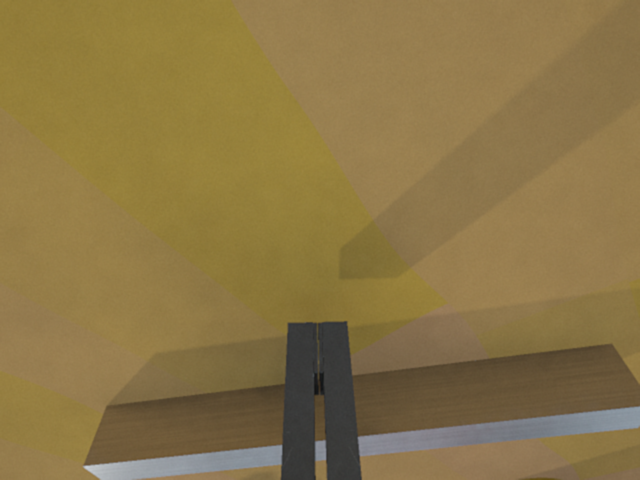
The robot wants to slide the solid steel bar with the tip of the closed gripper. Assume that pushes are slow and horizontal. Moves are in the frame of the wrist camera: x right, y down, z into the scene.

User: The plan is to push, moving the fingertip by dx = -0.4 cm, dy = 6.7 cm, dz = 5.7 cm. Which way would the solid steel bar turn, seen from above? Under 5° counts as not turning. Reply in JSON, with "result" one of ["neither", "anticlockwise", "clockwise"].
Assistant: {"result": "anticlockwise"}

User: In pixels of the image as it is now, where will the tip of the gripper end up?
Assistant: [309, 446]

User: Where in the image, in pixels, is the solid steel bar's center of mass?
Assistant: [348, 415]

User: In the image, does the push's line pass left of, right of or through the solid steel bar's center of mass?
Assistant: Left of it
